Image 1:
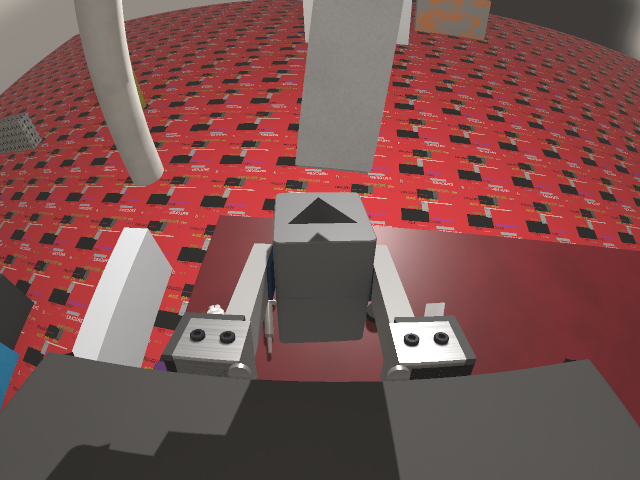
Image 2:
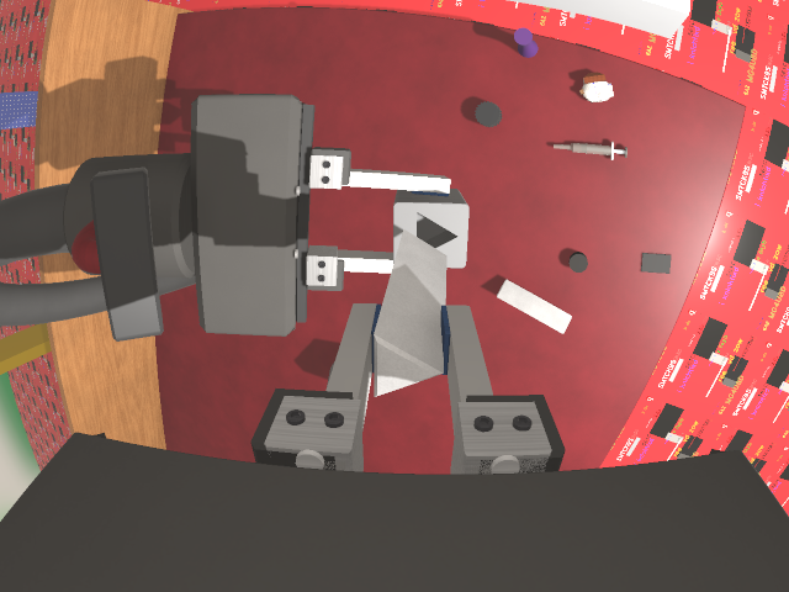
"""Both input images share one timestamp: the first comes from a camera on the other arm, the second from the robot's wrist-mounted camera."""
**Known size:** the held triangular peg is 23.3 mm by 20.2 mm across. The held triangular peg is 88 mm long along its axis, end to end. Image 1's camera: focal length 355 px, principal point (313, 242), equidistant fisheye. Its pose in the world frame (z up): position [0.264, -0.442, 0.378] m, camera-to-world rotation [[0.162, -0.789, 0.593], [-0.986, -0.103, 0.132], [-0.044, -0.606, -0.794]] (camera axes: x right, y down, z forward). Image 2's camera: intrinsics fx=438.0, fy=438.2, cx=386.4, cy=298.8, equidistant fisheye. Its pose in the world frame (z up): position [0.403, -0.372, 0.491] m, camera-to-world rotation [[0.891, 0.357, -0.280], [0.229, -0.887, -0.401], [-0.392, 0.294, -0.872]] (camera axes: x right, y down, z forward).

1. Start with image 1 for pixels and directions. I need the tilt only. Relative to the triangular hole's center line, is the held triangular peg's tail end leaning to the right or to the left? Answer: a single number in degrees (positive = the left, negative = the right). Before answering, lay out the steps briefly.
Tip at (331, 162)
30 mm back along its center line: (345, 70)
If it were straight, that would be at (334, 69)
The difference has a component of 10.5 px to the right
At about 3.44 px/mm, that's 10.5 / 3.44 = 3.1 mm
Its tail end leans asin(3.1 / 30) = 6° that way, so its tip points to the left
So: -6
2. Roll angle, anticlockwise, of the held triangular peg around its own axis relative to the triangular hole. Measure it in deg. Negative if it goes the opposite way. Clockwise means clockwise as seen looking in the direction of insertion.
-1
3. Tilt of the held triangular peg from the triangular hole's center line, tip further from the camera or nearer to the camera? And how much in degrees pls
4° further
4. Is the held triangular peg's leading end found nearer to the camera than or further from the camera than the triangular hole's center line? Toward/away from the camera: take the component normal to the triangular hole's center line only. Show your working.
Image 1: tip at (331, 162), triangular hole at (321, 213)
Image 2: tip at (417, 252), triangular hole at (430, 235)
Let g be the gap along the axis, d the offset away from image 1's camera, and s the offset to the right in image 1
s ≈ 2.9 mm
In image 1 it looks 16.5 mm out along the axis: 0.88 g + 0.47 d - 0.01 s = 16.5
In image 2 it looks -7.0 mm across the axis (right is positive): 0.96 d - 0.27 s = -7.0
Solving: g = 22.2 mm, d = -6.5 mm
So: nearer
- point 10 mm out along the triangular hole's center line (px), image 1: (321, 188)
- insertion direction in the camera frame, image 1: [-0.02, 0.84, 0.54]
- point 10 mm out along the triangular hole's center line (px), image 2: (431, 241)
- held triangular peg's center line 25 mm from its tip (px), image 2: (413, 276)
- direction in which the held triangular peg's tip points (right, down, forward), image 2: [0.13, -0.48, 0.87]
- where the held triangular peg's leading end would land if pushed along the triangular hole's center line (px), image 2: (417, 239)
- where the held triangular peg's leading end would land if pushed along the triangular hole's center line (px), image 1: (328, 222)
